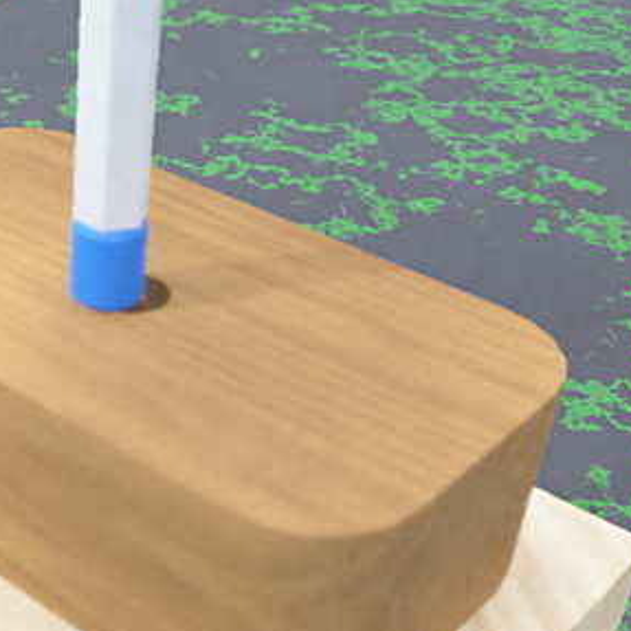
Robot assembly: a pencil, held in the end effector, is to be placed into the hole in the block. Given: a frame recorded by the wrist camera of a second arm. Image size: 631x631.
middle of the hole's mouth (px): (131, 292)
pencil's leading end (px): (106, 298)
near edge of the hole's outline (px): (131, 313)
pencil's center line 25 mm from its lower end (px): (118, 68)
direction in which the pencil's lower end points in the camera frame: [-0.04, 0.80, 0.60]
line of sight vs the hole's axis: 60°
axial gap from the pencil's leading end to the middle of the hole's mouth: 0.2 mm
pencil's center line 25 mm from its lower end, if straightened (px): (113, 68)
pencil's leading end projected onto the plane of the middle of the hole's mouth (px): (105, 300)
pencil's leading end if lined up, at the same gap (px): (131, 290)

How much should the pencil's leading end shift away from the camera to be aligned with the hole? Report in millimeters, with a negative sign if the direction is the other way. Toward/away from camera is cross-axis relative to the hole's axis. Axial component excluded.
1.8
